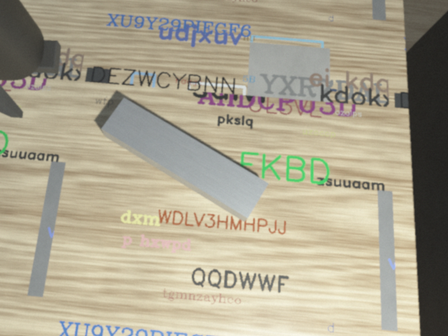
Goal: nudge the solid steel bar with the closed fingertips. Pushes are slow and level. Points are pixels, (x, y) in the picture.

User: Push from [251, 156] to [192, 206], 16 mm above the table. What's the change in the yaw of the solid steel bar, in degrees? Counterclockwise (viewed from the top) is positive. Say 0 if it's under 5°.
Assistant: -35
